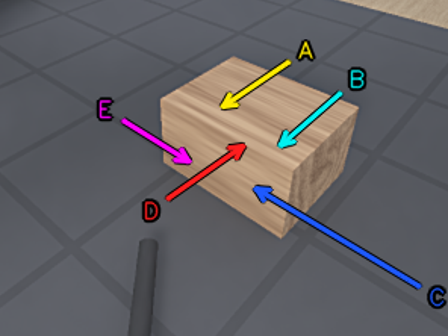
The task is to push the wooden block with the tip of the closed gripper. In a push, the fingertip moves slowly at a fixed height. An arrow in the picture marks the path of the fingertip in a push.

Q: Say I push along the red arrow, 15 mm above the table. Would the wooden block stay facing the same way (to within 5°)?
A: Yes
